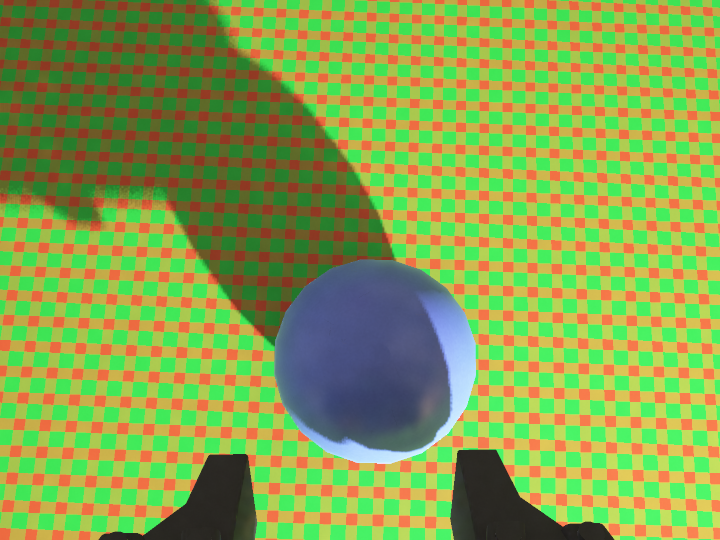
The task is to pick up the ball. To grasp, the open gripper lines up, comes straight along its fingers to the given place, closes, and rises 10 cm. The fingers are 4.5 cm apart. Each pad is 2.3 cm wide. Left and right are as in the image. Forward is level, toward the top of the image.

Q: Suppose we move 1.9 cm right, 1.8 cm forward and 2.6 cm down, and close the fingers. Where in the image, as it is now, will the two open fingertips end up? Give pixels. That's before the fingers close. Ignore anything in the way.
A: (340, 401) and (505, 398)

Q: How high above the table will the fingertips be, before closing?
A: 2.9 cm

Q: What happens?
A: A finger hits the ball on the way in.

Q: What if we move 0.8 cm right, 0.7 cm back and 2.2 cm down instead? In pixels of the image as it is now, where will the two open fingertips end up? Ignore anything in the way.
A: (298, 505) and (472, 501)

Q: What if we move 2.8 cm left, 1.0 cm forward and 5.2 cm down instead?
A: (190, 424) and (334, 422)
